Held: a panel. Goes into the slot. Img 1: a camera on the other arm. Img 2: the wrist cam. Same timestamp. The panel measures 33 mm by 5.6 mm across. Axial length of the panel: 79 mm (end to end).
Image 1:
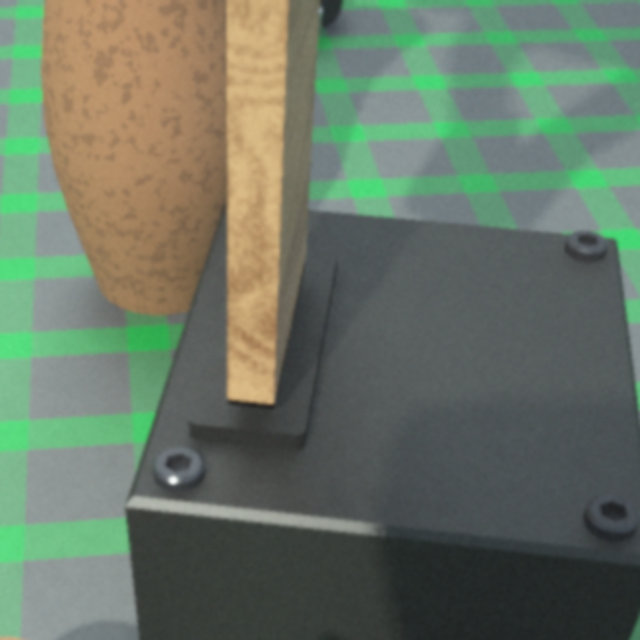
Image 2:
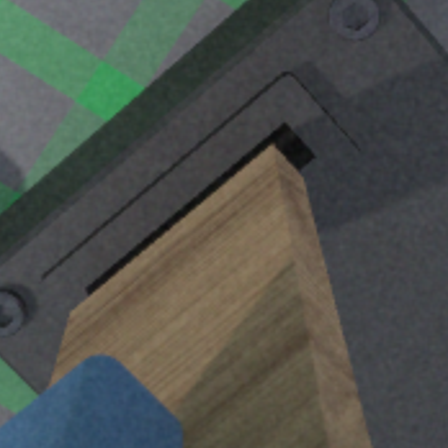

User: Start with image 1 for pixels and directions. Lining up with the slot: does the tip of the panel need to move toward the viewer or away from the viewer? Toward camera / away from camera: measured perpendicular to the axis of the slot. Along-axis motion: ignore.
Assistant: Away

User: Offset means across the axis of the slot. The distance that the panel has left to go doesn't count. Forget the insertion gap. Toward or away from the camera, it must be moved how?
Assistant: Away from the camera

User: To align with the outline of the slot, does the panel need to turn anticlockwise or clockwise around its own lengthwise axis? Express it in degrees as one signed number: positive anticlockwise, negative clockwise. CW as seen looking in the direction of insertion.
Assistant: 0

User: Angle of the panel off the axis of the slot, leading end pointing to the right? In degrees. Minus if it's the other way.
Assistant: 0

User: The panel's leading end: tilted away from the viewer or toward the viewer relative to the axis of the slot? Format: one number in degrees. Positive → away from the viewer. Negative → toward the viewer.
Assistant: 0
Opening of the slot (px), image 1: (269, 328)
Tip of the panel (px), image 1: (269, 323)
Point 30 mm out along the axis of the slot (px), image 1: (274, 113)
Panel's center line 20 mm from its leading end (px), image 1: (274, 183)
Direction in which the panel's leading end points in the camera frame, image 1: [-0.03, 0.68, 0.74]
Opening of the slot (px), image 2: (198, 224)
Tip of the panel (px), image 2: (184, 245)
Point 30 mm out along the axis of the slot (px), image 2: (192, 325)
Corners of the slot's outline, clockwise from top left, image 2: (83, 289), (285, 121), (316, 156), (115, 321)
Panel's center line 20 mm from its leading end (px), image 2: (180, 312)
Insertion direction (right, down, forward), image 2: [0.02, -0.25, 0.97]
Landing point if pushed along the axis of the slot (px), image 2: (185, 238)
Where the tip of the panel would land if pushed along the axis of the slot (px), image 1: (269, 339)
